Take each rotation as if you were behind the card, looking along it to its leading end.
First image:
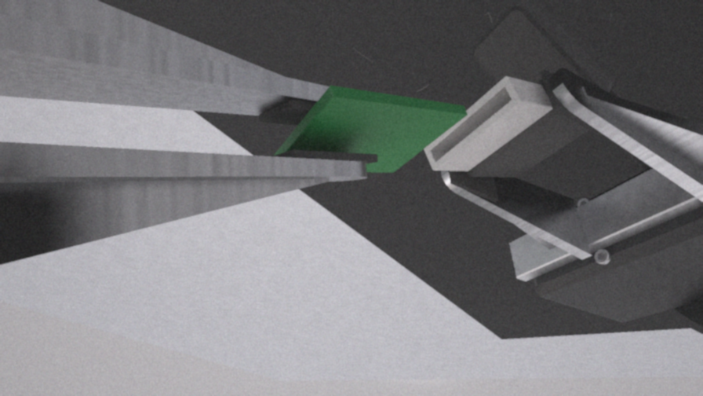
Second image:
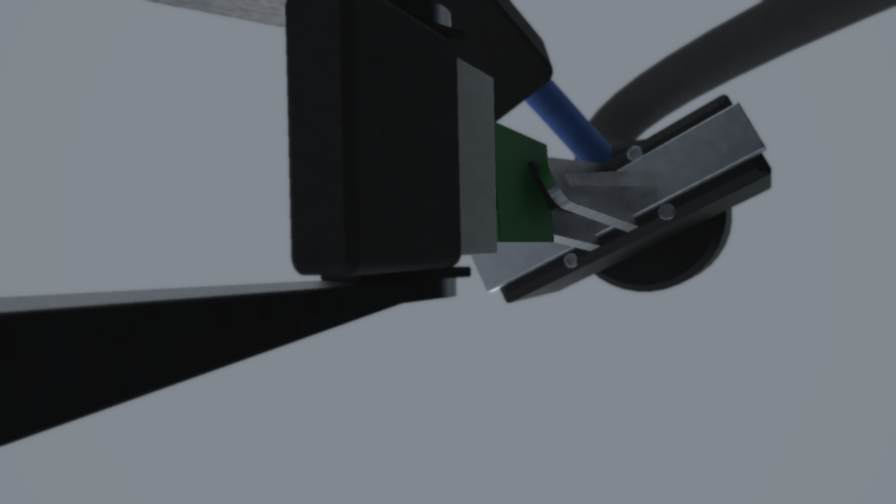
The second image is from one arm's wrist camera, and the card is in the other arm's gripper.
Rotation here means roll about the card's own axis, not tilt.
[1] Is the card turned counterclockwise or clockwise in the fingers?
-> counterclockwise
